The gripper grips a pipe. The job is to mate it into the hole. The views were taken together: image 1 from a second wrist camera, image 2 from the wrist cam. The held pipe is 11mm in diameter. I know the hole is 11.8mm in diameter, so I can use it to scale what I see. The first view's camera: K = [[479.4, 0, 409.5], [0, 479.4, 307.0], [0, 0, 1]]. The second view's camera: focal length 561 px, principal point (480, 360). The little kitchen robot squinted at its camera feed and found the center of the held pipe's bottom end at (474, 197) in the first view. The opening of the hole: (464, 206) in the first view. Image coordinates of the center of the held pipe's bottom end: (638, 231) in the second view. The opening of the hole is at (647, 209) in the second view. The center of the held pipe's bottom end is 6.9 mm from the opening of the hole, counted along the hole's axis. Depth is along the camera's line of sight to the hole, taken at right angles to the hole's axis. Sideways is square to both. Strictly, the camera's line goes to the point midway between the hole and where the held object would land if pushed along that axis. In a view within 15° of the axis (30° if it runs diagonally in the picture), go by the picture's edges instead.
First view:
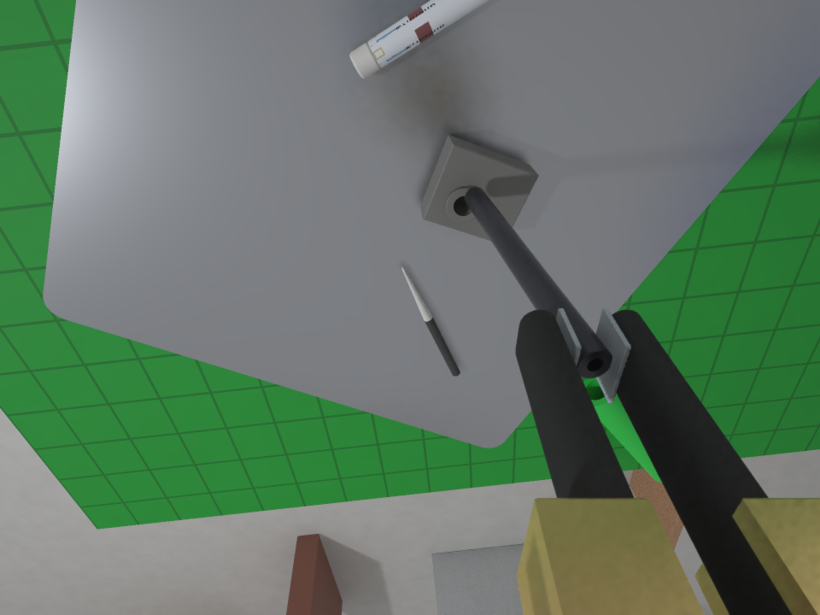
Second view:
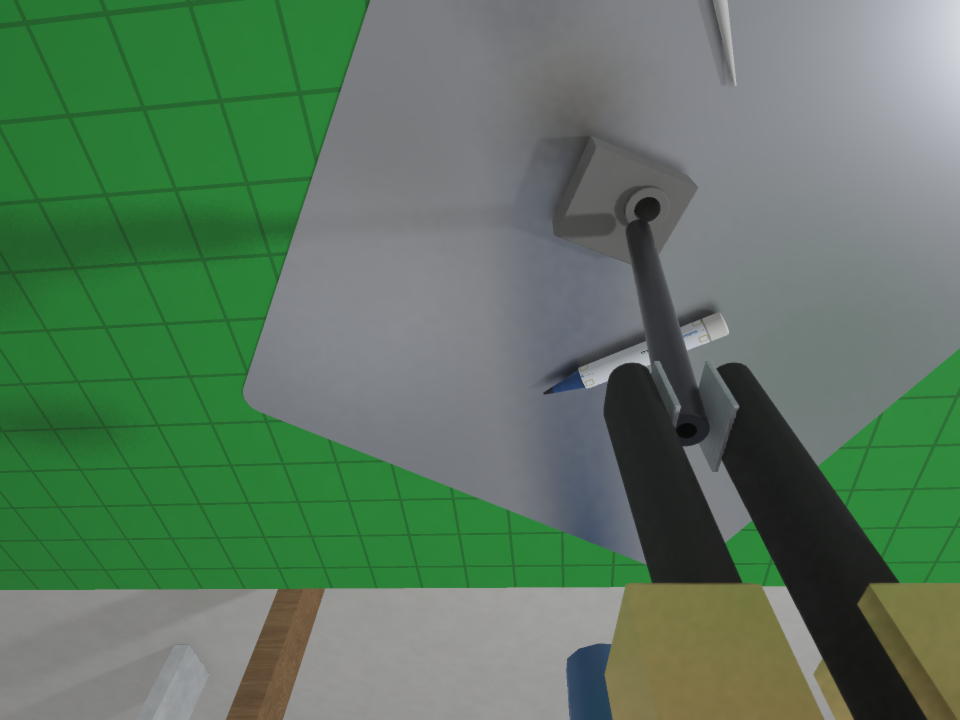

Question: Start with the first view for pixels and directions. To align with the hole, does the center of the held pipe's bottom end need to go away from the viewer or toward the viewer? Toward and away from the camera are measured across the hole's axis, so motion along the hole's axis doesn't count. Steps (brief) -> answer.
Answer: The first view: tip at (474, 197), hole at (464, 206)
The second view: tip at (638, 231), hole at (647, 209)
Let g be the gap along the axis, d the offset away from the first view's camera, and s the offset to the right in the first view
s ≈ 7.1 mm
In the first view it looks -2.0 mm out along the axis: 0.4 g + 0.92 d - 0.03 s = -2.0
In the second view it looks 6.1 mm out along the axis: 0.38 g - 0.91 d - 0.16 s = 6.1
Solving: g = 7.1 mm, d = -5.0 mm
Answer: away
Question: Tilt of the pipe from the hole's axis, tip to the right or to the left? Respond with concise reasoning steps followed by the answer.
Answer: Tip at (474, 197)
50 mm back along its center line: (503, 237)
If it were straight, that would be at (494, 237)
The difference has a component of 8.9 px to the right
At about 2.32 px/mm, that's 8.9 / 2.32 = 3.8 mm
Its rear end leans asin(3.8 / 50) = 4° that way, so its tip points to the left
Answer: left
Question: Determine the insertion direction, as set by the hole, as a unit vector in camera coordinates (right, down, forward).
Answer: [-0.06, -0.55, 0.83]
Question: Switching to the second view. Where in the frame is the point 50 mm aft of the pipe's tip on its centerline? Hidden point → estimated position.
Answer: (649, 278)
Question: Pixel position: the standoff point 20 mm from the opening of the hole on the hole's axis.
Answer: (656, 225)
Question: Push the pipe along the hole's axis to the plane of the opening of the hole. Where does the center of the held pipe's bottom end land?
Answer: (635, 225)
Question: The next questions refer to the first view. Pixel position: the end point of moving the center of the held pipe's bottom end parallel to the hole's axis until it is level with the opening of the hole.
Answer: (472, 192)
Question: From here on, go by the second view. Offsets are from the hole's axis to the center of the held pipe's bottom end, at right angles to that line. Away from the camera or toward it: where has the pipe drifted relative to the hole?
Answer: Away from it
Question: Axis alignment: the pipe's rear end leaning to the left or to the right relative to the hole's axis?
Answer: left
